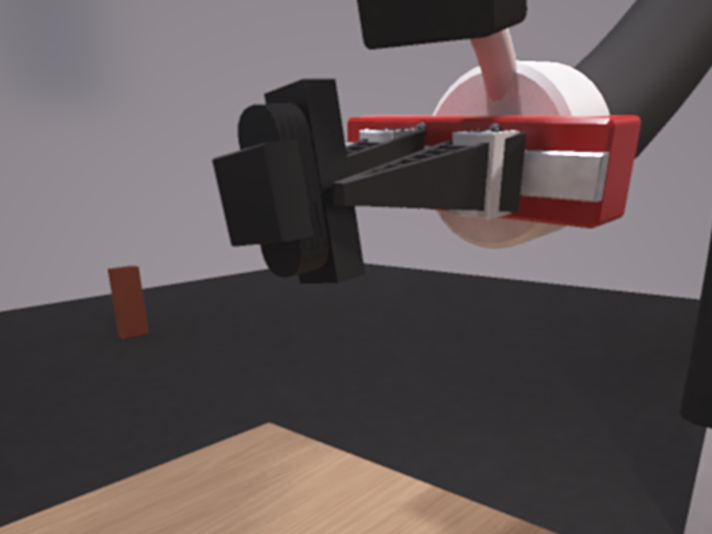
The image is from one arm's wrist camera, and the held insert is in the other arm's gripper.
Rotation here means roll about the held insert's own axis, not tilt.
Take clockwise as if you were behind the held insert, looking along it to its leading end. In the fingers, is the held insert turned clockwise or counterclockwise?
Clockwise

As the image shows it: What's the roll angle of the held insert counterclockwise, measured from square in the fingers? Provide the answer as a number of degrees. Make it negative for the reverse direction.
11

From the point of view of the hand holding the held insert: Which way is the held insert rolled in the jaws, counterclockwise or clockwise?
Clockwise
